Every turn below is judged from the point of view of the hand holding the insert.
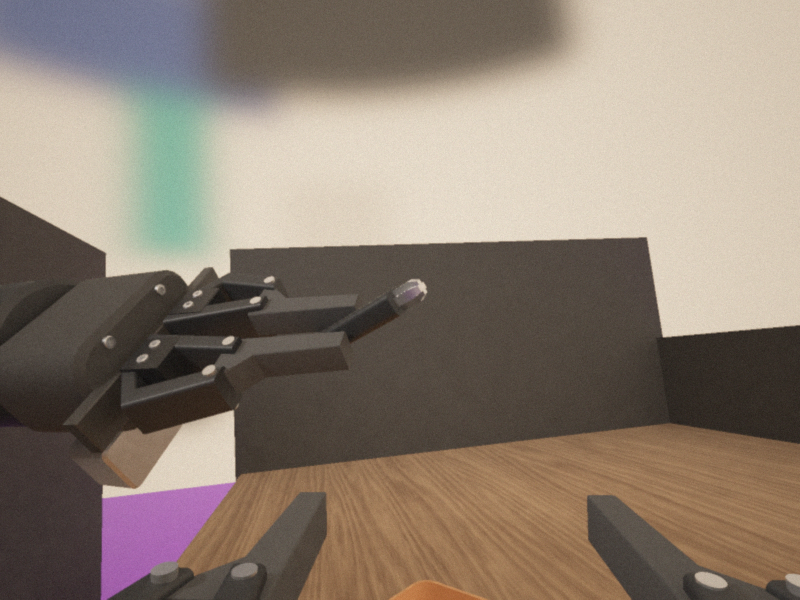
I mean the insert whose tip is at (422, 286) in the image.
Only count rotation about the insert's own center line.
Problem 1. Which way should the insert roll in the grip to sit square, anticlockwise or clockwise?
Clockwise
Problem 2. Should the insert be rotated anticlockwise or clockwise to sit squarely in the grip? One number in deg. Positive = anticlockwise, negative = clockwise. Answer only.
-24
